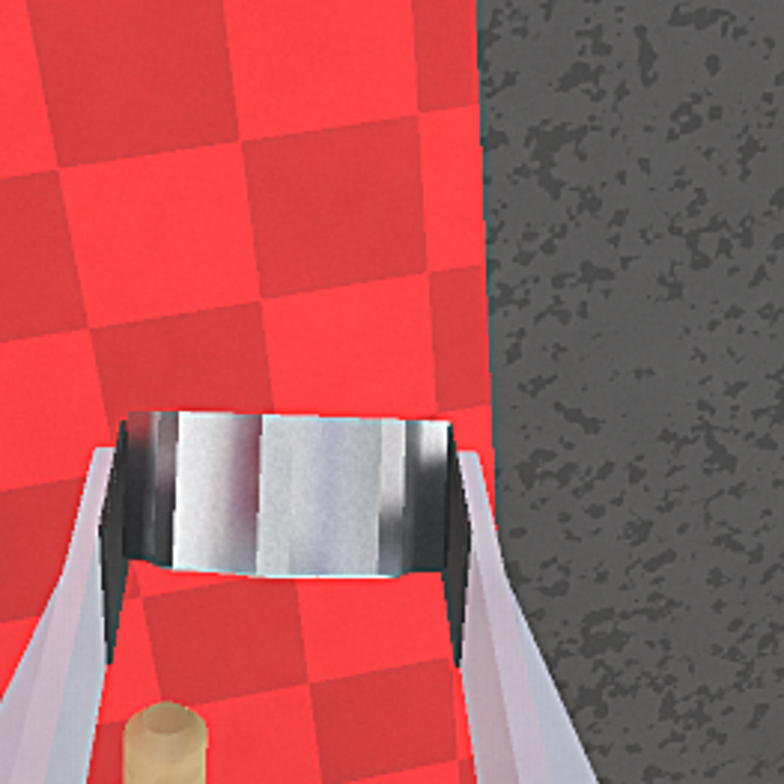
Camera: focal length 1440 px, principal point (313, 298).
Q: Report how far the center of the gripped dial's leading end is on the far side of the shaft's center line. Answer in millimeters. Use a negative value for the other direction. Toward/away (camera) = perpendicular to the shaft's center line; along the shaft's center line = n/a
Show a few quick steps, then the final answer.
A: Leading end at (284, 561), shaft at (165, 718)
Gap along the axis ≈ 14.0 mm
Pushed straight on, it lands at (278, 662)
Its miss has a component of 58.4 px away from the camera
Scale that way ≈ 6.11 px/mm
Offset = 58.4 / 6.11 = 9.6 mm
Final answer: 9.6
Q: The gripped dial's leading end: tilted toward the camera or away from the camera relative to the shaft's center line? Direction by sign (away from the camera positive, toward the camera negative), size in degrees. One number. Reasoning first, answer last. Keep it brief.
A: If it were straight, the gripped dial would be seen about 54° from end-on
It's seen about 85° from end-on
Its back end leans 85 - 54 = 31° away from the camera, so its leading end points toward the camera
Final answer: -31
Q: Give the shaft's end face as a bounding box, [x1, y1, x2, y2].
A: [142, 702, 189, 734]
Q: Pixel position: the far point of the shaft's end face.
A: (167, 702)
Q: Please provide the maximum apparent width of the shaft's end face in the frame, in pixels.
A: 47 px
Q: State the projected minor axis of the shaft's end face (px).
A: 32 px
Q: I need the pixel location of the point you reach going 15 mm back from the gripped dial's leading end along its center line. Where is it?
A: (289, 424)
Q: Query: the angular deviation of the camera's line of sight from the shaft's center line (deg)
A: 48°
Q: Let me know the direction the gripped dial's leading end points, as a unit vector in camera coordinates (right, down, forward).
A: [-0.04, 1.00, -0.09]
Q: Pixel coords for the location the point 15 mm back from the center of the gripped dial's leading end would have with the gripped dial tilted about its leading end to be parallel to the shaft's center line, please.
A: (292, 443)
